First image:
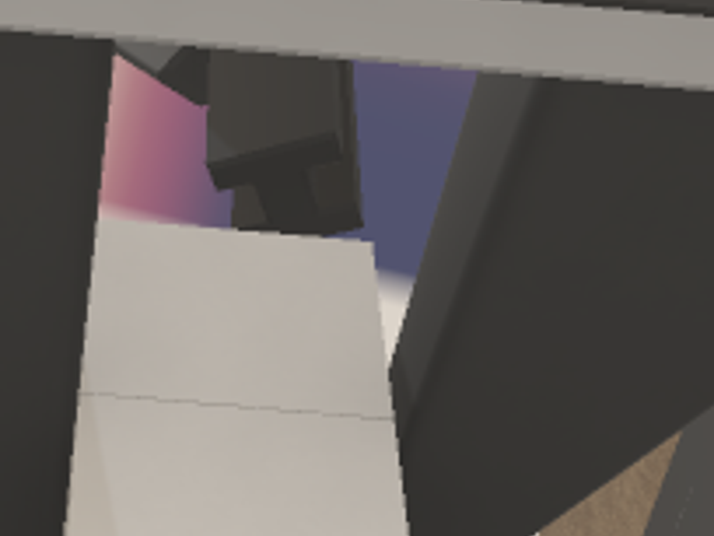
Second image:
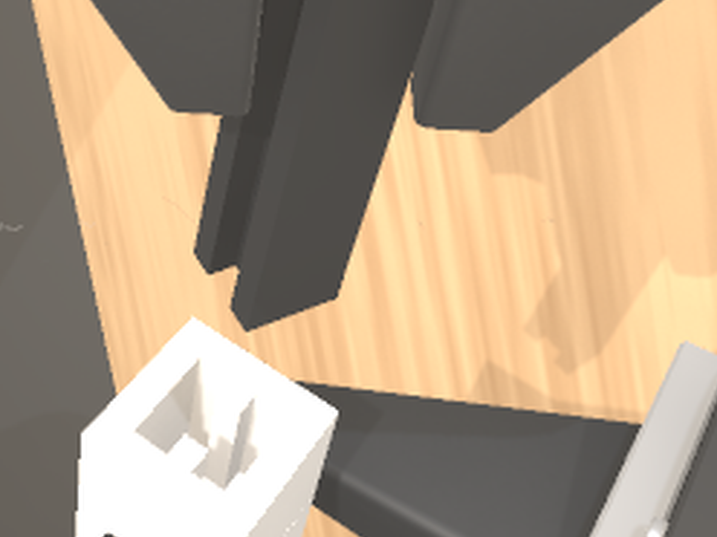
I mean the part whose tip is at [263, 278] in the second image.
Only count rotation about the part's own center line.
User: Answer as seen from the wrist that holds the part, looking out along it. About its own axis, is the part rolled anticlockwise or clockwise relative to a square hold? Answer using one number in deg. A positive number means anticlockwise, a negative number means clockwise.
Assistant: 31
